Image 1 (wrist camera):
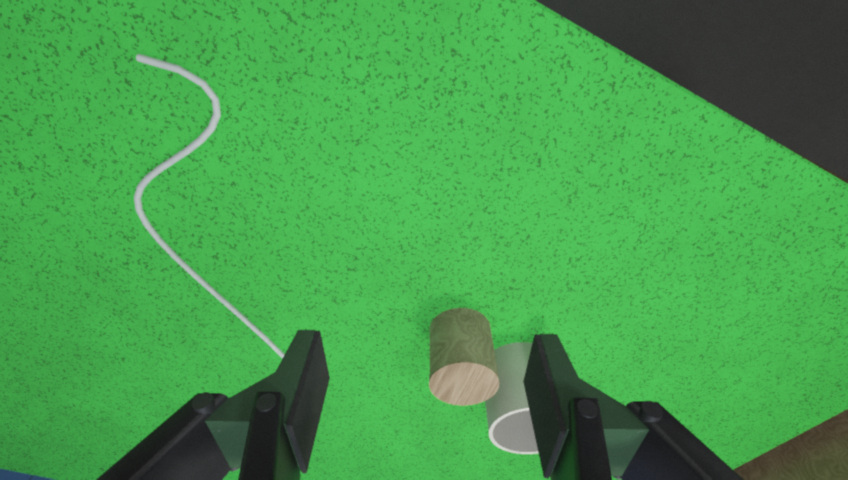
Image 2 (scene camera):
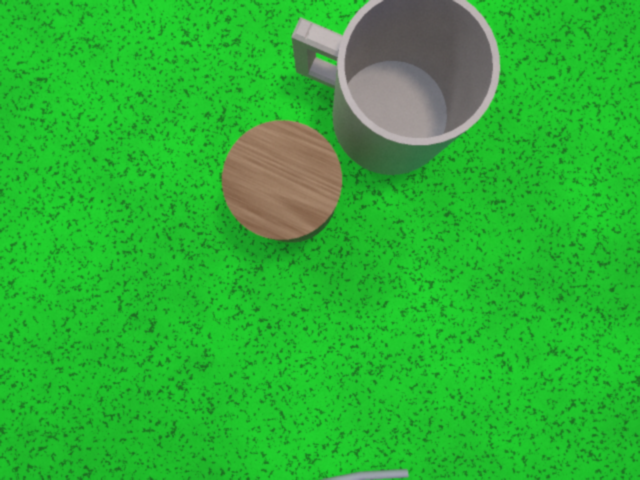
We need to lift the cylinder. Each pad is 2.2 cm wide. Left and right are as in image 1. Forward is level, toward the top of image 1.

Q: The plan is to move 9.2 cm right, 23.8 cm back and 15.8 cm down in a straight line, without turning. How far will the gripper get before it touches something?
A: About 26.8 cm
